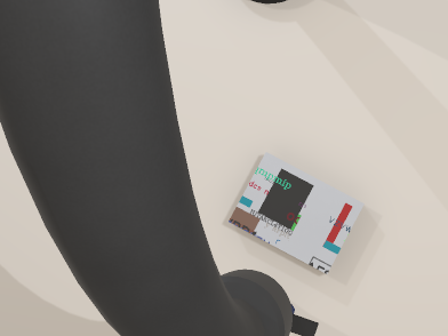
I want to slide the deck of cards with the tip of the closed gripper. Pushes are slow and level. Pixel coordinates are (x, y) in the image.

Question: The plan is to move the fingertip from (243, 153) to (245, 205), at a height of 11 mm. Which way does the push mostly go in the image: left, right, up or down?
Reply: down

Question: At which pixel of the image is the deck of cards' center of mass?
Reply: (297, 213)

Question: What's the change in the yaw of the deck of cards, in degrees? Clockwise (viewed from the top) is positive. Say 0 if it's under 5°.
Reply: -17
